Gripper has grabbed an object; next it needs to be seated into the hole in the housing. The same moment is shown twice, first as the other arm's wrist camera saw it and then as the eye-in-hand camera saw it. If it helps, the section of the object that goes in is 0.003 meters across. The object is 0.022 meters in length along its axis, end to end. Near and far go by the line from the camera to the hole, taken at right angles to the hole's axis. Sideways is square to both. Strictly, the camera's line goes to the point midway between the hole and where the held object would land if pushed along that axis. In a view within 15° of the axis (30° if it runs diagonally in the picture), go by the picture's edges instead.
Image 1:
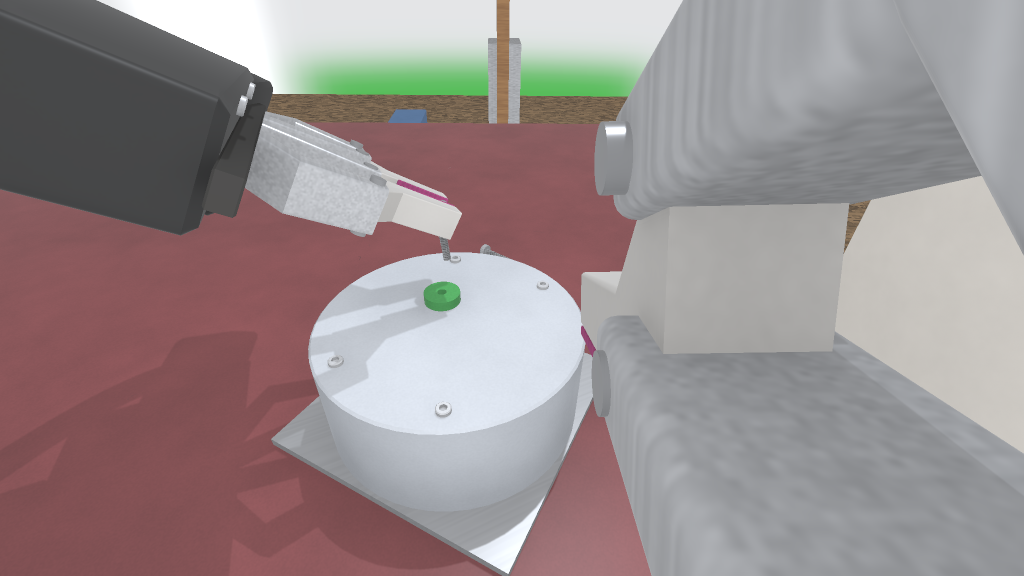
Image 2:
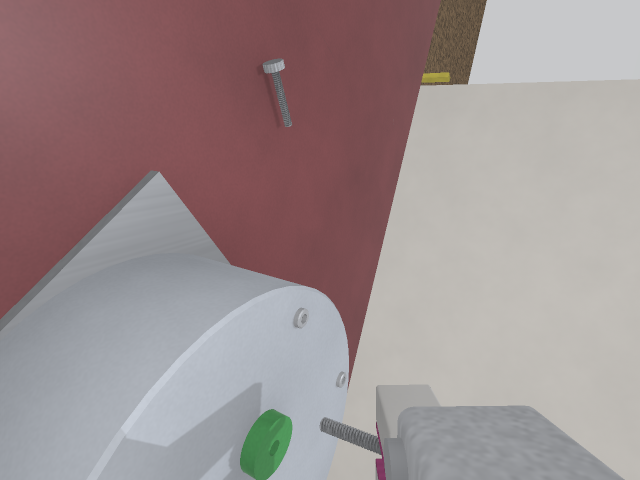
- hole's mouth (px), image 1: (441, 291)
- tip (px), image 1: (447, 259)
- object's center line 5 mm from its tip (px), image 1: (445, 247)
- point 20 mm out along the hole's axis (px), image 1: (437, 245)
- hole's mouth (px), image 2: (274, 447)
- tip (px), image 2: (323, 424)
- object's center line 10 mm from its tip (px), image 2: (364, 439)
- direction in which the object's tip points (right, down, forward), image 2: [-0.82, -0.03, 0.58]
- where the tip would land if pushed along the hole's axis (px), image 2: (288, 407)
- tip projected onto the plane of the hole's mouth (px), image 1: (448, 279)

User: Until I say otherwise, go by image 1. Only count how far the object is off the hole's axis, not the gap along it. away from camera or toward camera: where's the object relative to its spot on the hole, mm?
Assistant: away from camera, 8.2 mm

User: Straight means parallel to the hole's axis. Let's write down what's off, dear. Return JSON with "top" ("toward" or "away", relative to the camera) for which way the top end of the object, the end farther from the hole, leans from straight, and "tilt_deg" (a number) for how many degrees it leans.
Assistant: {"top": "away", "tilt_deg": 8}

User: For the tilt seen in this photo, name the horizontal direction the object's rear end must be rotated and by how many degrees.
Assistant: Right, 6°

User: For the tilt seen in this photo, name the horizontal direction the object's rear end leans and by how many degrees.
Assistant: Left, 6°
